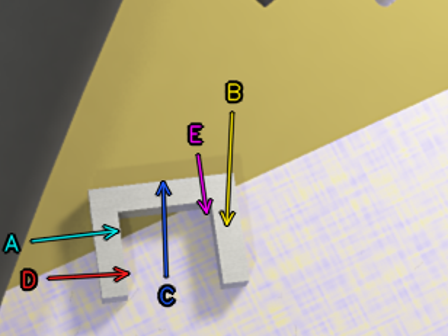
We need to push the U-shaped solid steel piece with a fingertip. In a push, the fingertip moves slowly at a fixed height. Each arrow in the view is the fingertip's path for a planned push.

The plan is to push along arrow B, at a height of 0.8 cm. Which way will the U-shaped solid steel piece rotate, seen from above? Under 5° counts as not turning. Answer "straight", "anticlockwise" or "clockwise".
clockwise
